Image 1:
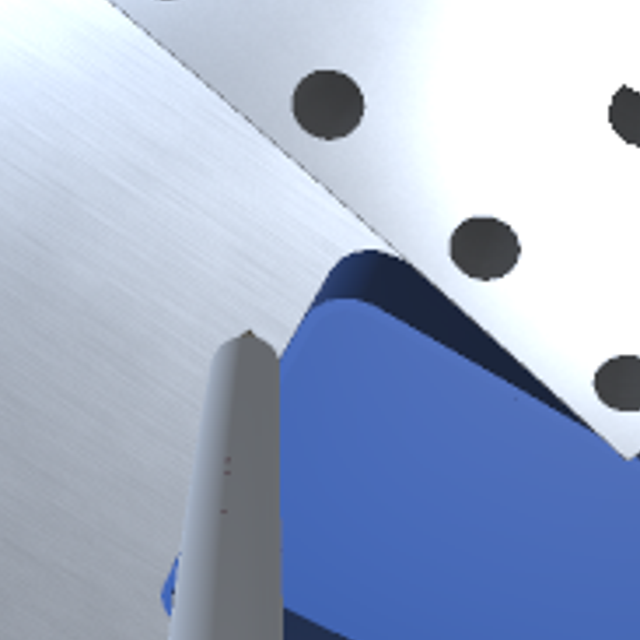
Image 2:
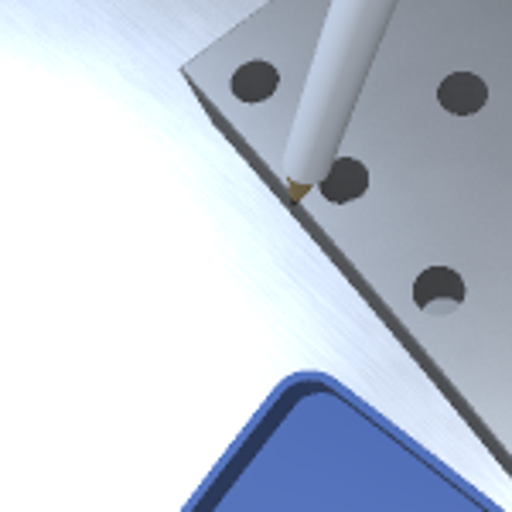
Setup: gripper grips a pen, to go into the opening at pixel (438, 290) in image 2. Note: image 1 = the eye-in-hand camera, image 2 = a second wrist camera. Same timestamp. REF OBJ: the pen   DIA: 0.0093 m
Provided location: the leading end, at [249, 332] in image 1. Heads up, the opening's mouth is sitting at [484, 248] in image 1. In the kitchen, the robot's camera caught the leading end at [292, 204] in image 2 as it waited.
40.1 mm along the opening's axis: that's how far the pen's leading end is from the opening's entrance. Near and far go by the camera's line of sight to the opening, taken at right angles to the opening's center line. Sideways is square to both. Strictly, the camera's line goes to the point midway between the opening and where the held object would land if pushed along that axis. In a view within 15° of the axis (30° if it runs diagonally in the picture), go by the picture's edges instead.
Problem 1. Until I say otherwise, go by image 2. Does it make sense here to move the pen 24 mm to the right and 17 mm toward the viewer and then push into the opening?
Not yet. Tilt the pen's tail end 20° to the left and 4° toward the viewer, pivoting on its leading end. Then make that move, and guide it straight in.
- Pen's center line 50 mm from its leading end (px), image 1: [235, 476]
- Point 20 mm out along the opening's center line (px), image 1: [466, 302]
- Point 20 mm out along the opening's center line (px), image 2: [435, 267]
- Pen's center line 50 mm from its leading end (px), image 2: [342, 62]
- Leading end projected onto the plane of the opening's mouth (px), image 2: [321, 259]
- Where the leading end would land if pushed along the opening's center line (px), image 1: [320, 217]
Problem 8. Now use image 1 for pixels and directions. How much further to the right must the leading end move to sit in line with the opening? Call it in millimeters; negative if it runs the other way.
28
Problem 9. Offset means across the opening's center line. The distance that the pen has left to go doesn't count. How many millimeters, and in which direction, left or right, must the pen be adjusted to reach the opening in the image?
28 mm, right
